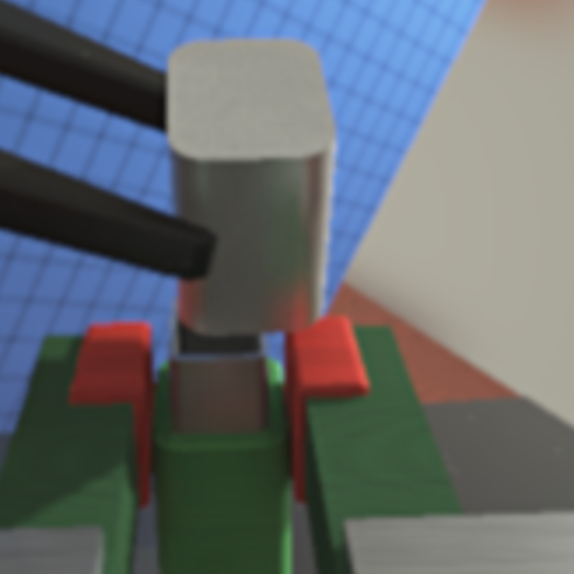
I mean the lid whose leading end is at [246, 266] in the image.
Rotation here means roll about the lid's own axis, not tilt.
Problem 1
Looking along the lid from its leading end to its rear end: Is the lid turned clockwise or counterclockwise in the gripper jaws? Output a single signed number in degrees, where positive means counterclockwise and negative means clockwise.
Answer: -24.4
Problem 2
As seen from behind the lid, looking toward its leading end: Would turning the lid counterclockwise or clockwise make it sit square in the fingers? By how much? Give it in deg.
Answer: clockwise, 24.4°
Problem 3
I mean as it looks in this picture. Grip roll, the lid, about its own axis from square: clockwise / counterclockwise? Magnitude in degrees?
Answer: counterclockwise, 24.4°
